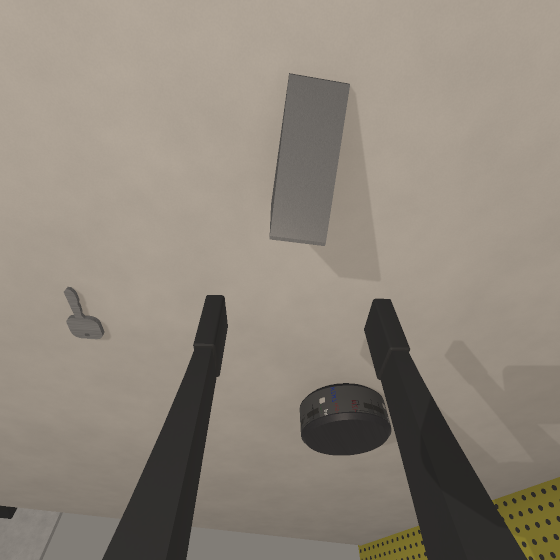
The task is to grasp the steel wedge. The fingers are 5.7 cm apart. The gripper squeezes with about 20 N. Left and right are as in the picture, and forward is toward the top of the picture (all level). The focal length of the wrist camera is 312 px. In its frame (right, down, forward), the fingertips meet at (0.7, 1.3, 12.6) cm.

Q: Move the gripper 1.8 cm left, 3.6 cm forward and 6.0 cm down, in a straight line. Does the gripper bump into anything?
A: Yes.

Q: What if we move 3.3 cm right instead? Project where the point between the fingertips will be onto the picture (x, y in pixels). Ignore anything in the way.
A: (379, 313)

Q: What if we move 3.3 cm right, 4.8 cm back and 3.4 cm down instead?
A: (348, 327)

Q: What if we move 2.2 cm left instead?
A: (241, 313)

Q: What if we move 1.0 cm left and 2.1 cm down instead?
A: (272, 279)
